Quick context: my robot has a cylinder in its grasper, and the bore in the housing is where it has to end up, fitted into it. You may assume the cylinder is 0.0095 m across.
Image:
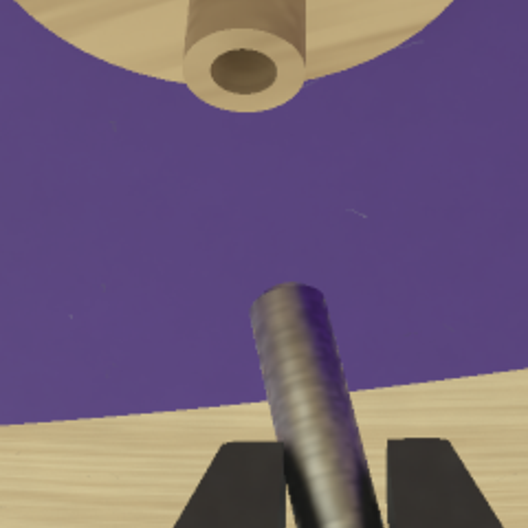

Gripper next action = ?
Tilt the cylinder's tail end 12° left, pivoting on its tip. Shift the cylinder 6.4 mm left and 1.8 mm away from the camera. Then push it straight in.

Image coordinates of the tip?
(284,296)

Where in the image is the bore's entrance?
(243,72)

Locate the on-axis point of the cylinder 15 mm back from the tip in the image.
(310,403)

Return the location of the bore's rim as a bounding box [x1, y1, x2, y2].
[210, 48, 277, 94]

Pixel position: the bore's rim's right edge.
(277,73)

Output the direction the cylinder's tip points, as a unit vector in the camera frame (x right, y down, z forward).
[-0.21, -0.77, 0.60]

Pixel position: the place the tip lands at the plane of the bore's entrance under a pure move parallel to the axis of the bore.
(287,65)
